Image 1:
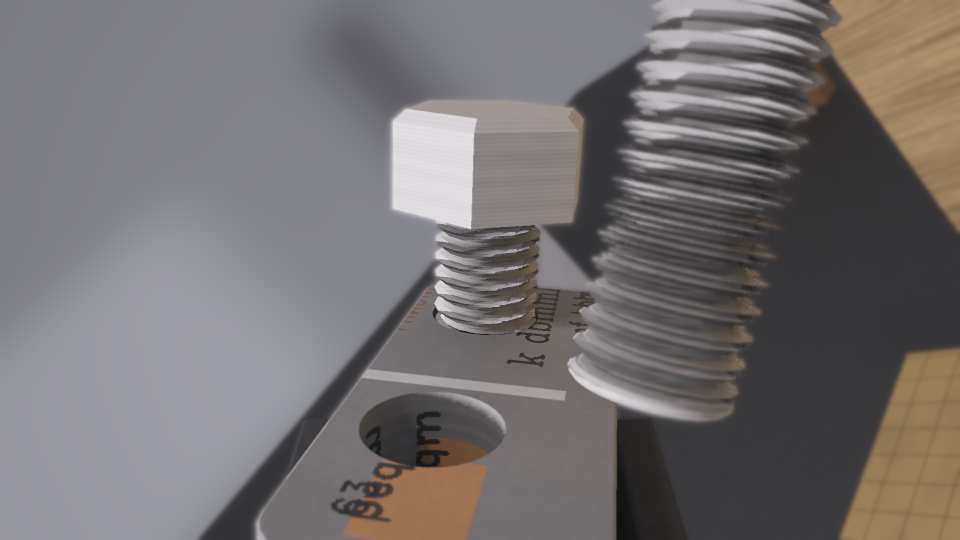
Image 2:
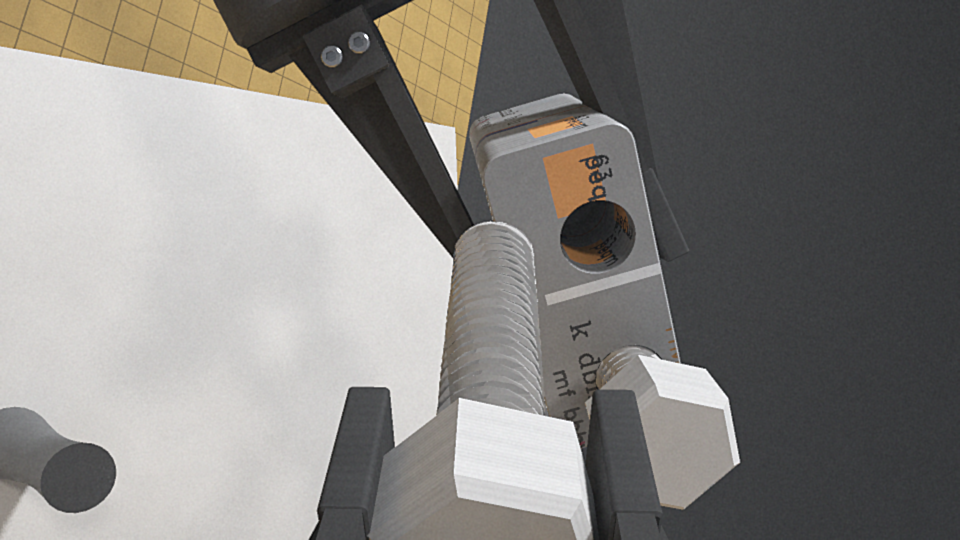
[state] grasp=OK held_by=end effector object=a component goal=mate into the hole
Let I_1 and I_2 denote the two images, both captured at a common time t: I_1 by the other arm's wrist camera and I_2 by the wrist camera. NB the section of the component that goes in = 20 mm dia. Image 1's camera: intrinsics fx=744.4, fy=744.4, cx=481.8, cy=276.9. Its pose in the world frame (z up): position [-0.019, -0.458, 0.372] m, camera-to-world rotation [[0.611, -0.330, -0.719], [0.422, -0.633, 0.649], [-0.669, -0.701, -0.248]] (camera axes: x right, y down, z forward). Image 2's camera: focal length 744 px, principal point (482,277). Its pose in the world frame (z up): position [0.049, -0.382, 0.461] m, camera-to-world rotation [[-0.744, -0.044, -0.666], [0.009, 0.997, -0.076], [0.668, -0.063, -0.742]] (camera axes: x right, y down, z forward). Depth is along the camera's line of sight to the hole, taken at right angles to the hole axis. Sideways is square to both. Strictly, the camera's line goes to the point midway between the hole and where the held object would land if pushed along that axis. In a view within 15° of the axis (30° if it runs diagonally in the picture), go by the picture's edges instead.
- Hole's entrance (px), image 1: (432,426)
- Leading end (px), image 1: (647,390)
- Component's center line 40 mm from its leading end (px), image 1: (734,44)
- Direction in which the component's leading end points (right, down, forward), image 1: [-0.20, 0.97, 0.16]
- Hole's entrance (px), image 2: (597,237)
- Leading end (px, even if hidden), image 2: (493,255)
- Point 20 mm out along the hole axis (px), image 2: (615,260)
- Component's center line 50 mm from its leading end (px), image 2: (491,390)
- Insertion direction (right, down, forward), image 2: [-0.06, -0.33, 0.94]
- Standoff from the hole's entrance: 12.7 mm
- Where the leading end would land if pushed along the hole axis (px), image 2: (489,240)
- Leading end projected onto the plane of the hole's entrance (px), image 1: (636,482)
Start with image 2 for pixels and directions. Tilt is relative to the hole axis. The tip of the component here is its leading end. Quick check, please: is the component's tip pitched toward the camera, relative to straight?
Yes
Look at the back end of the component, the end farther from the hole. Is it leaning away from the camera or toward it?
Away
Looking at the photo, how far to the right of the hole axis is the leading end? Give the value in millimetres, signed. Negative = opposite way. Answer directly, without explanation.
-25.6
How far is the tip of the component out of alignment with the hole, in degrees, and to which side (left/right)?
10 degrees, right
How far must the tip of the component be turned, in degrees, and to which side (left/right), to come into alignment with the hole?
10 degrees, left
